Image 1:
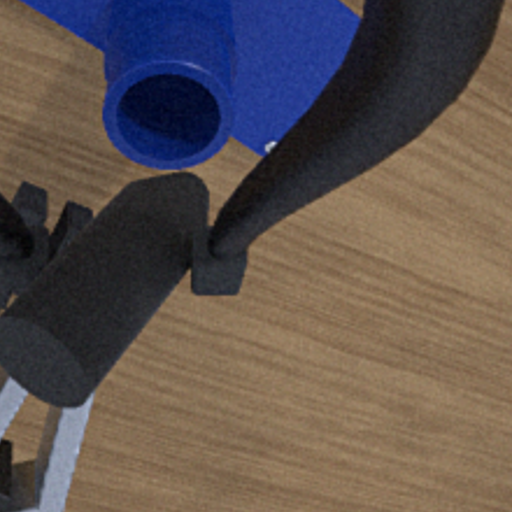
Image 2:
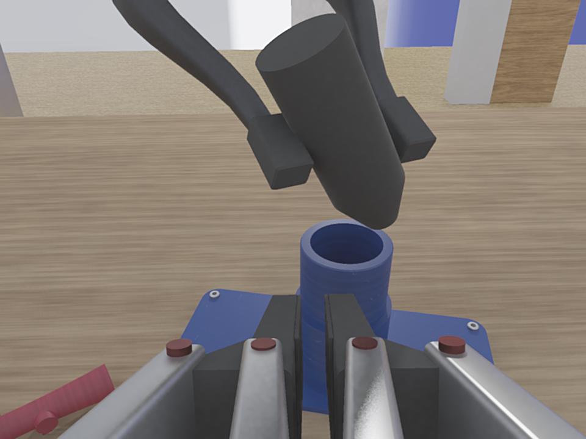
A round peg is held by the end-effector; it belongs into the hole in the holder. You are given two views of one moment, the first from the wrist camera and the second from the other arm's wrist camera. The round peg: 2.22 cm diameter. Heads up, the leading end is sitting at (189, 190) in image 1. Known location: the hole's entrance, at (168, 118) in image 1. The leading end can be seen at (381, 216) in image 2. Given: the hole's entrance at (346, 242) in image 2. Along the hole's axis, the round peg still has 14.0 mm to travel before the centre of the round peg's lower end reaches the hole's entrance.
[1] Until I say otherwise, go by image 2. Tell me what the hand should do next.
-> Swing the round peg's back end 23° right and 16° away from the camera, pivoting on its leading end. Shift the round peg 0.0102 m left and 0.0053 m away from the camera. Then guide it straight in.
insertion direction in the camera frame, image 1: [0.02, -0.72, 0.69]
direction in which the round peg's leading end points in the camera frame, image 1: [0.48, -0.62, 0.62]
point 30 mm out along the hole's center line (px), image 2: (351, 158)
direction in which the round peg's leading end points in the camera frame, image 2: [0.43, 0.66, 0.62]
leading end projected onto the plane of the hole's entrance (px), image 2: (377, 254)
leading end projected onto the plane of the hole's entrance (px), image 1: (189, 154)

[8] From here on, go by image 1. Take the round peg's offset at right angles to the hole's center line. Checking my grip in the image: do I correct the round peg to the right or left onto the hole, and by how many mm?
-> Left, 5.0 mm
